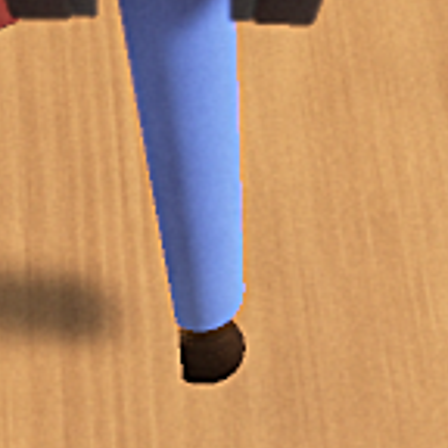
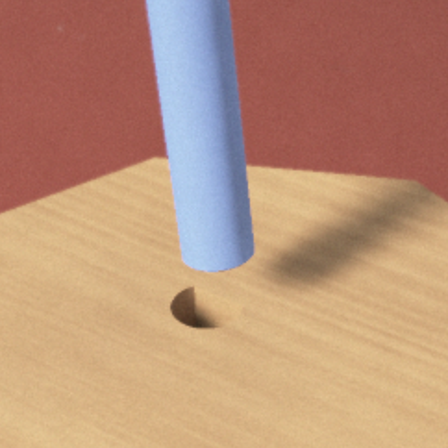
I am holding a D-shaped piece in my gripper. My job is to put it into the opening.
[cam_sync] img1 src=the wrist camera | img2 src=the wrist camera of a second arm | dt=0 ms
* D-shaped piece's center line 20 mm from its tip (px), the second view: (202, 123)
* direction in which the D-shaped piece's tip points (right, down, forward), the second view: [0.12, 0.83, 0.54]
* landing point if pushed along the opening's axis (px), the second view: (220, 311)
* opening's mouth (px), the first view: (203, 347)
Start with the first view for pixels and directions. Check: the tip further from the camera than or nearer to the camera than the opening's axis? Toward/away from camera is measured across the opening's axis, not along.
further
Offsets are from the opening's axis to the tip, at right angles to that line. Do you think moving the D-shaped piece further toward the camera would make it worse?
No
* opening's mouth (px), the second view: (206, 306)
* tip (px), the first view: (200, 291)
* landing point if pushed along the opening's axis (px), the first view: (201, 330)
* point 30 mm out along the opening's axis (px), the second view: (200, 127)
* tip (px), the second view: (218, 254)
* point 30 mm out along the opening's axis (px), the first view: (201, 220)
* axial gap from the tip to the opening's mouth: 10 mm
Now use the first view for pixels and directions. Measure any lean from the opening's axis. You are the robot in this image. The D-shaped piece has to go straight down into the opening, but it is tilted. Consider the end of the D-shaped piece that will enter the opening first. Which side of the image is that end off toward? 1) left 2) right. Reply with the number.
2
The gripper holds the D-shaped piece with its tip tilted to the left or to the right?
The tip is tilted to the right.
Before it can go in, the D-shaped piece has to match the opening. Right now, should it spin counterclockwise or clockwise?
counterclockwise
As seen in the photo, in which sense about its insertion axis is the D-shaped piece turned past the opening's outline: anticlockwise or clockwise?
clockwise
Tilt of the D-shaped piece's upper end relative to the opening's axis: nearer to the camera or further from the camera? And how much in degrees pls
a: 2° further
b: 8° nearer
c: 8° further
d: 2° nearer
b
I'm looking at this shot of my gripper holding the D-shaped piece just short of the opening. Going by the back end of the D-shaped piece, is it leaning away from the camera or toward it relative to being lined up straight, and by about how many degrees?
Toward the camera, 8°
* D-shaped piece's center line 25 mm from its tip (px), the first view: (190, 202)
